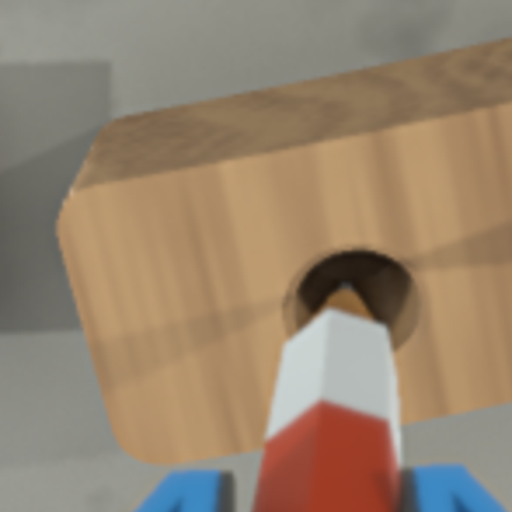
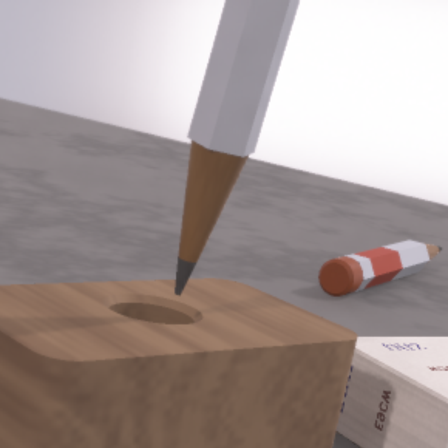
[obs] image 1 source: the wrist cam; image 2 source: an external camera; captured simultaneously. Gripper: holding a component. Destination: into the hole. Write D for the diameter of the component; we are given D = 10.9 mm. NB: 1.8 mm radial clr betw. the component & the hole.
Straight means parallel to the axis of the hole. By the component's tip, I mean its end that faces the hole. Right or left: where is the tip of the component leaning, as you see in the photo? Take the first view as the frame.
right
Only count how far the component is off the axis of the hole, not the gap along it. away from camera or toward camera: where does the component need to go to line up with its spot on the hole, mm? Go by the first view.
away from camera, 5 mm
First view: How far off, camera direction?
5 mm too close to the camera.
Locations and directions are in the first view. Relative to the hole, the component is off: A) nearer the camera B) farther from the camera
A
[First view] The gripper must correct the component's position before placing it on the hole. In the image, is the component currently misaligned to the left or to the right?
To the left
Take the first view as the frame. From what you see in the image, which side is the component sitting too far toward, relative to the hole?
The left
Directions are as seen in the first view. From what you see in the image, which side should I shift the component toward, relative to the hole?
The right
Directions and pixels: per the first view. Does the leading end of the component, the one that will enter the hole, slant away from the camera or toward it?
away
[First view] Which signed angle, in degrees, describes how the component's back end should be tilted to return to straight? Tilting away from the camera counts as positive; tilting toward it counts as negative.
+7°
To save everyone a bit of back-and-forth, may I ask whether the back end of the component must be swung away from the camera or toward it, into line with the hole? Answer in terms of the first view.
Away
